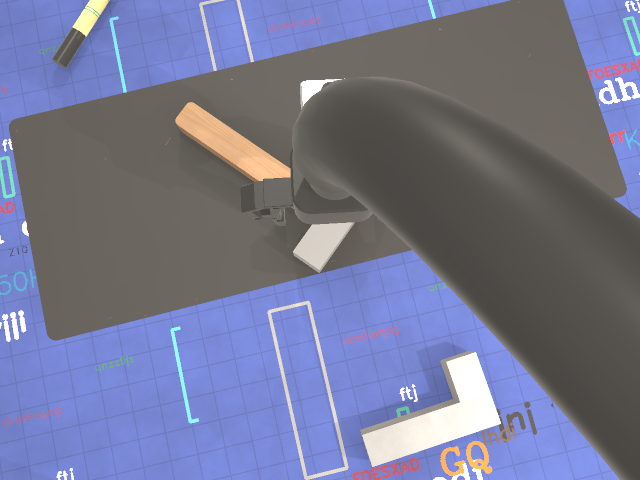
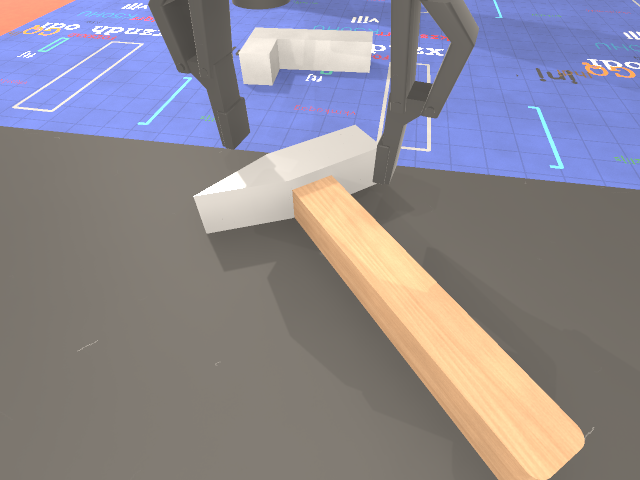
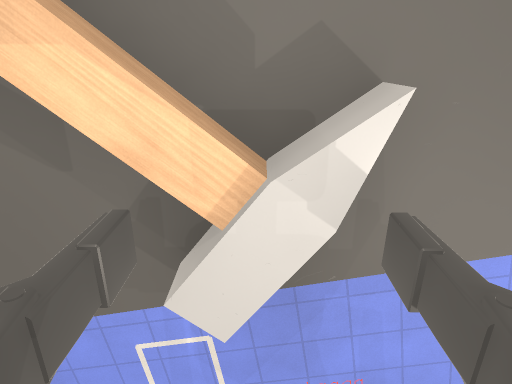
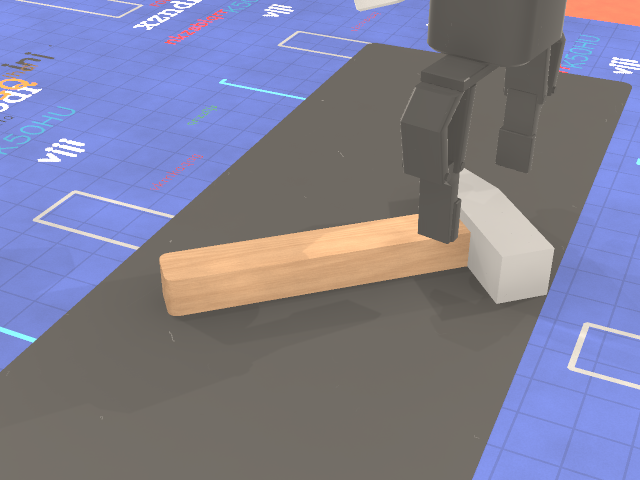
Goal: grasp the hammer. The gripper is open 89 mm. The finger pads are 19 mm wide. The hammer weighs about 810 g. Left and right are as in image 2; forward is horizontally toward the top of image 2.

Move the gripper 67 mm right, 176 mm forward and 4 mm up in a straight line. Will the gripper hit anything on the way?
No.
